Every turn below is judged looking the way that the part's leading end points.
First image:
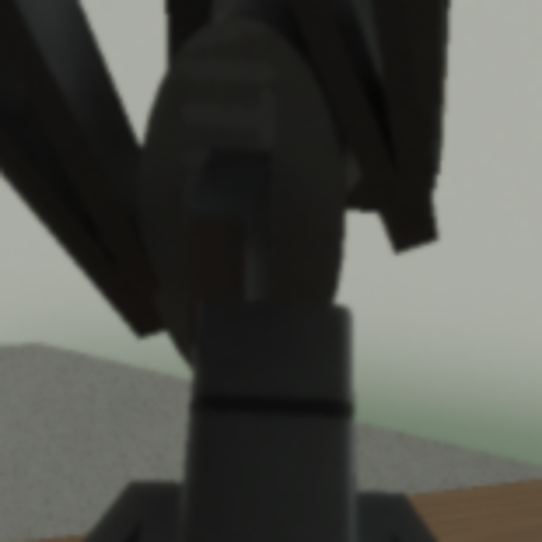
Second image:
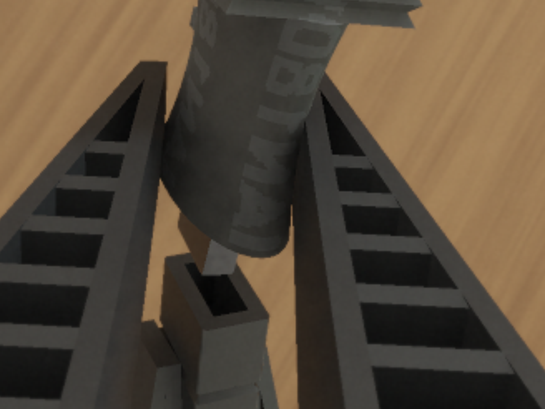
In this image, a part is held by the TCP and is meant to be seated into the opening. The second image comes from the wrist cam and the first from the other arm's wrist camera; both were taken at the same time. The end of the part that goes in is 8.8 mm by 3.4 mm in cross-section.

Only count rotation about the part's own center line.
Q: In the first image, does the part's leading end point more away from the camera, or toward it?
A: toward
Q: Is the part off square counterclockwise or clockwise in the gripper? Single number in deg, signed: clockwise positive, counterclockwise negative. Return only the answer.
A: -21
